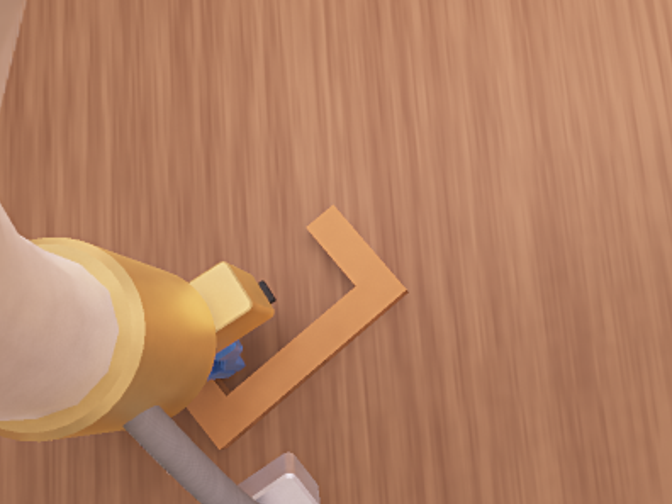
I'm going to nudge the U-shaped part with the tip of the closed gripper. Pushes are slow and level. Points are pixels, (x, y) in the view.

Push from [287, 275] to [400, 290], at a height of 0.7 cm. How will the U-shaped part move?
It slides, and turns clockwise by about 20° (seen from above).

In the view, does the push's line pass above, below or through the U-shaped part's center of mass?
Above it

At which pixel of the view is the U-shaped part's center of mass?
[291, 337]
